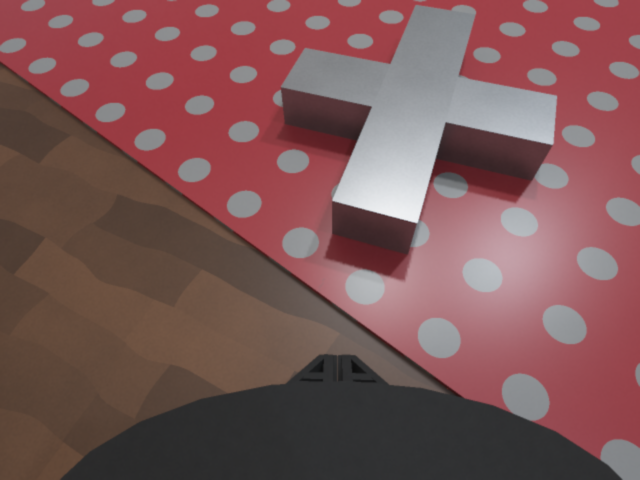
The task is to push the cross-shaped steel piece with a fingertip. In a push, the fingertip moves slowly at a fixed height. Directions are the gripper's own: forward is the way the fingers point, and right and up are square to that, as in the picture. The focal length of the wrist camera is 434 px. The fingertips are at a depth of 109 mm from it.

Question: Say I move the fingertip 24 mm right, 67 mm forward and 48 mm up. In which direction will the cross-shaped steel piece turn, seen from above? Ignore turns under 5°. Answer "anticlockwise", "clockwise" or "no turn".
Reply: no turn

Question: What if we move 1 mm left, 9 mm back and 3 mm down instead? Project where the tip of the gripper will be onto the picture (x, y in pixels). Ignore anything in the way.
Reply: (332, 403)
